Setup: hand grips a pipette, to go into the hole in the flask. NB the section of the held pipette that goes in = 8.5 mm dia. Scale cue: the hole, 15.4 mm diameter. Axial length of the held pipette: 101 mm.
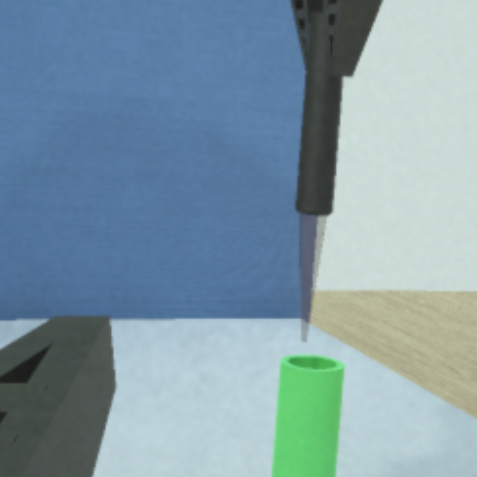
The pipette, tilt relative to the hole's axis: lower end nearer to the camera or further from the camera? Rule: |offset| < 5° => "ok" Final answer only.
ok
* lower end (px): [303, 340]
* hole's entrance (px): [312, 362]
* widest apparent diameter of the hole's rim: 50 px
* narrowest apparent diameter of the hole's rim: 12 px
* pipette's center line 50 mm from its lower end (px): [316, 178]
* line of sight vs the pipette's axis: 78°
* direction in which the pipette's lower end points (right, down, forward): [-0.08, 1.00, 0.04]
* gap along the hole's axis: 6.7 mm
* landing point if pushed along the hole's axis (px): [302, 361]
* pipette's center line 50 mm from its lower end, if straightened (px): [316, 178]
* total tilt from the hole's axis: 0°
